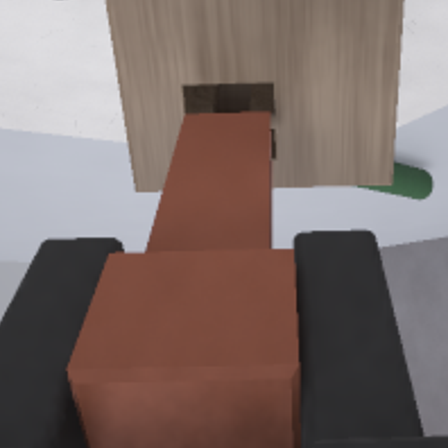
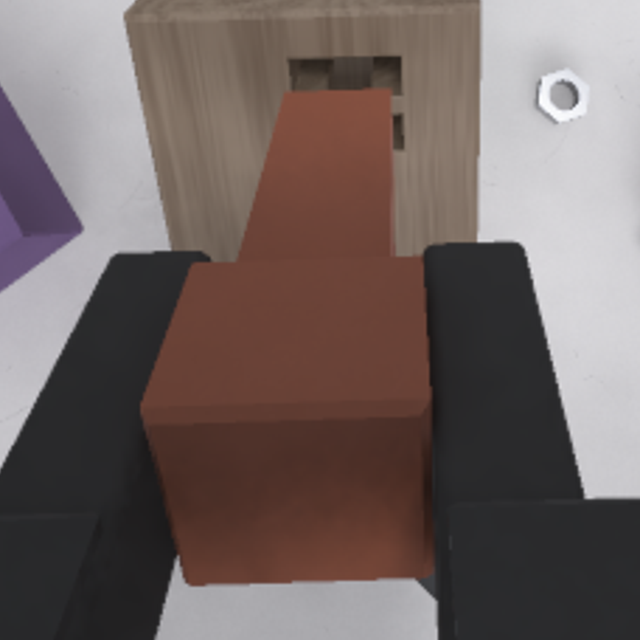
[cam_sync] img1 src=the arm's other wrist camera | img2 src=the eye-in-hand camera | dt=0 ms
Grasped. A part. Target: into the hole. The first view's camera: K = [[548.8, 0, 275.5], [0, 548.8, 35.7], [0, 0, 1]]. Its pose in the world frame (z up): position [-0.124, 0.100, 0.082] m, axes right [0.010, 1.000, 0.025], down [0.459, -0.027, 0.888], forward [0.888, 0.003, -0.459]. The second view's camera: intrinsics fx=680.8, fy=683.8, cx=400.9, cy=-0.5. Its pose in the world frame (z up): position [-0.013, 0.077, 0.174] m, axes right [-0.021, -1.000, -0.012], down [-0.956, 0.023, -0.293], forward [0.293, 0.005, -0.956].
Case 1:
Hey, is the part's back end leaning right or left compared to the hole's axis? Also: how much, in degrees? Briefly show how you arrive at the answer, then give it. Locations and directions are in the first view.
Tip at (230, 149)
50 mm back along its center line: (205, 345)
If it were straight, that would be at (206, 344)
The difference has a component of 1.5 px left
At about 6.8 px/mm, that's 1.5 / 6.8 = 0.2 mm
Its back end leans asin(0.2 / 50) = 0° that way
So: 0 degrees
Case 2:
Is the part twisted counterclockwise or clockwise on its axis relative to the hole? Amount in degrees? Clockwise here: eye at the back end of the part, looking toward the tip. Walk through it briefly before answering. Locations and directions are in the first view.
Across its tip, its midline runs from (188, 150) to (271, 147)
Matched to the hole, that would run from (188, 150) to (271, 147)
So it's rolled about 0°
So: 0 degrees
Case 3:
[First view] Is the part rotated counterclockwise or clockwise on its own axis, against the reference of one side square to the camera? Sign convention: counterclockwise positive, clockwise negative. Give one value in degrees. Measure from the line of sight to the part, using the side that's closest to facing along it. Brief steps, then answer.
Across its tip, its midline runs from (188, 150) to (271, 147)
Square to the camera, that would run from (188, 144) to (271, 153)
So it's rolled about 10° counterclockwise
So: +10
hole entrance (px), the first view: (230, 123)
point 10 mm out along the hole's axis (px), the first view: (227, 146)
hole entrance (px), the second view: (347, 107)
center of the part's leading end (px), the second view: (341, 135)
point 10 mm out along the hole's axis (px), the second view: (344, 136)
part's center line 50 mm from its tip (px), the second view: (312, 377)
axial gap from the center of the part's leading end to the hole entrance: 10.3 mm
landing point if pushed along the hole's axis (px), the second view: (344, 105)
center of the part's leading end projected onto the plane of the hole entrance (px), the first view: (232, 125)
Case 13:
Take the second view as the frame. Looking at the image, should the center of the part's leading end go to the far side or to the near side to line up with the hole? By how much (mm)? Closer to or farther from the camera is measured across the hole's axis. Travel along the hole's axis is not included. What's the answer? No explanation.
far side, 0.2 mm
